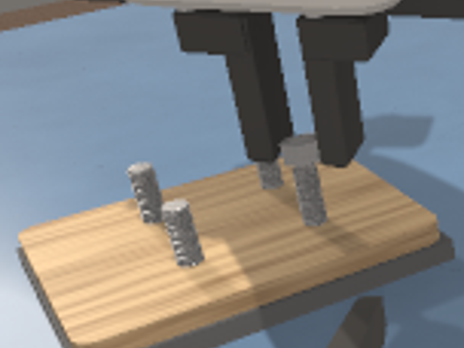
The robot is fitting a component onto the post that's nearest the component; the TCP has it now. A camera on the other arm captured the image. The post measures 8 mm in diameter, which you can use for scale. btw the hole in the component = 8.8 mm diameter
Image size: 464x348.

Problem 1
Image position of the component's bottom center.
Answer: (308, 160)
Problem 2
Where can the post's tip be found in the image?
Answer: (304, 167)
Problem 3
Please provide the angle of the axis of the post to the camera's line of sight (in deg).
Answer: 68
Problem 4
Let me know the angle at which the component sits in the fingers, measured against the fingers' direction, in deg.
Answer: 14
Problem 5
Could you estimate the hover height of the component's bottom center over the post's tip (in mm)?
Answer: 3.3
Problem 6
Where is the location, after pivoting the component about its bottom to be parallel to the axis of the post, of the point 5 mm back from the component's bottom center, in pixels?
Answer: (304, 145)
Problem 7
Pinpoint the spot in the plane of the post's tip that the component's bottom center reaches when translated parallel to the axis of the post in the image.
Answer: (310, 170)
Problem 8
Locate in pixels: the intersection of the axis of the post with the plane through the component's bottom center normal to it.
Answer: (302, 158)
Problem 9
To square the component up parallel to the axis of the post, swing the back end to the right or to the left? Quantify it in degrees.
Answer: 1° right
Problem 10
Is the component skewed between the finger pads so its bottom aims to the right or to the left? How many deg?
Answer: Can't tell exactly from this view: probably between 5° left and 28° right. A closer look or another angle would help.
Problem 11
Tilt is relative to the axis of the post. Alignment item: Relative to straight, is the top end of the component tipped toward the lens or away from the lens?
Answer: The top end is tipped 7° away from the lens.
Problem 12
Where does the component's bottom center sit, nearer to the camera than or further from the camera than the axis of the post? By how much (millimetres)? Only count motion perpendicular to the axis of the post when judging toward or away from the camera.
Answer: Can't tell exactly from this view: somewhere between 10.0 mm nearer and 1.0 mm further. I'd look again from closer, or from another side.
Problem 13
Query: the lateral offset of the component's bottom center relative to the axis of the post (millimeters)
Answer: 3.0
